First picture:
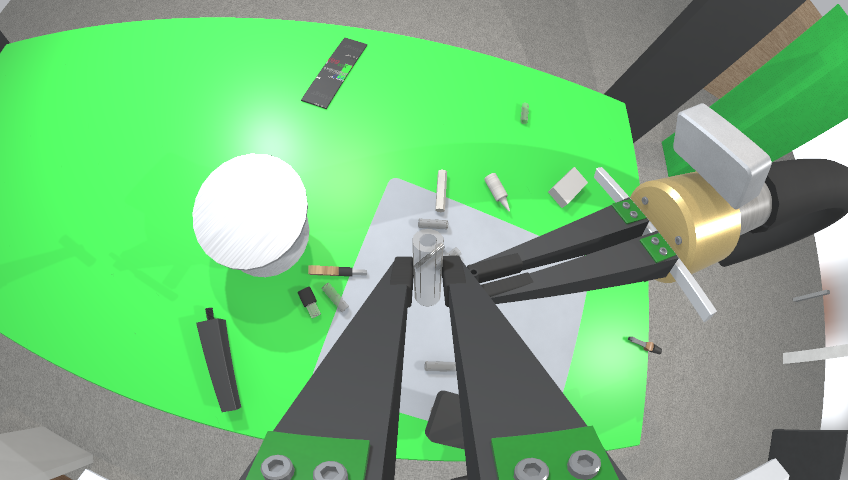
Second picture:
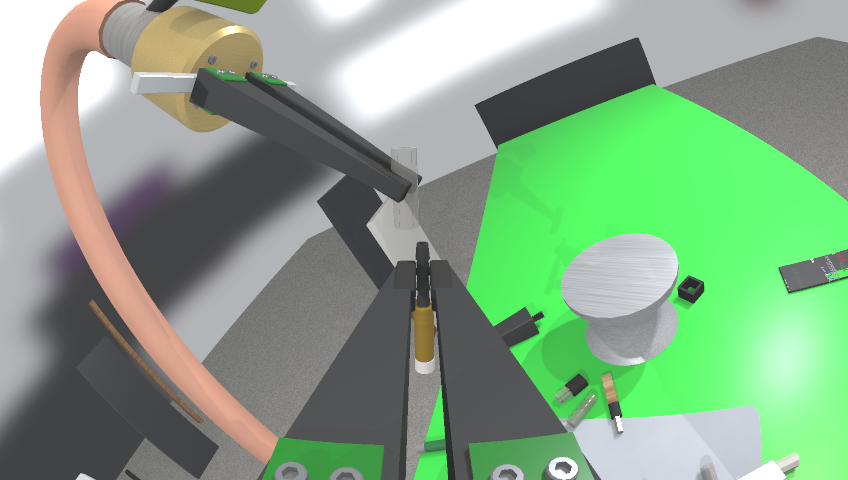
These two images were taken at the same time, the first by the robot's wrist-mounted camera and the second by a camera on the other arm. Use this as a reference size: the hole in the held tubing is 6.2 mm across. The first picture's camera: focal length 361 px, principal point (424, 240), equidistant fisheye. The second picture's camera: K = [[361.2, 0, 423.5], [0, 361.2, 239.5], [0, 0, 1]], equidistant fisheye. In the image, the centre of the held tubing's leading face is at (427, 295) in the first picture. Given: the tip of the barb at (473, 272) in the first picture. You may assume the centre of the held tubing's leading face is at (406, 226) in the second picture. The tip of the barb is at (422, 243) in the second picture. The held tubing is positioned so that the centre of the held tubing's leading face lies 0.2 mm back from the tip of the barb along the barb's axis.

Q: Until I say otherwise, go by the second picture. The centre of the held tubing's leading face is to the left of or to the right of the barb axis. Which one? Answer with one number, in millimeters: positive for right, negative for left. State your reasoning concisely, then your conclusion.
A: Leading end at (406, 226), barb at (422, 243)
Gap along the axis ≈ 0.2 mm
Pushed straight on, it lands at (406, 226)
Its miss has a component of 15.3 px left
Scale that way ≈ 2.36 px/mm
Offset = 15.3 / 2.36 = 6.5 mm
Answer: -6.5

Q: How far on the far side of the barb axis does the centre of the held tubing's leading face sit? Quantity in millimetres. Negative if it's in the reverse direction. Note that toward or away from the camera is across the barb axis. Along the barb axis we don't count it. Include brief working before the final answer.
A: The second picture: leading end at (406, 226), barb at (422, 243)
The first picture: leading end at (427, 295), barb at (473, 272)
Let g be the gap along the axis, d the offset away from the second picture's camera, and s the offset to the right in the second picture
s ≈ -6.5 mm
In the second picture it looks 7.9 mm out along the axis: 0.95 g + 0.32 d + 0.01 s = 7.9
In the first picture it looks -18.3 mm across the axis (right is positive): -0.89 d - 0.46 s = -18.3
Solving: g = 0.3 mm, d = 23.9 mm
Answer: 23.9
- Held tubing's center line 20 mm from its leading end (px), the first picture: (427, 267)
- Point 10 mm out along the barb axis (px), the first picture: (475, 258)
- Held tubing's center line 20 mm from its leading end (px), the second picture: (405, 182)
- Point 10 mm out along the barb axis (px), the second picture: (421, 218)
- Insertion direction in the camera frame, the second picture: [0.02, 0.95, 0.31]
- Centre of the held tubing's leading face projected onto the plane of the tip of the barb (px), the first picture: (427, 296)
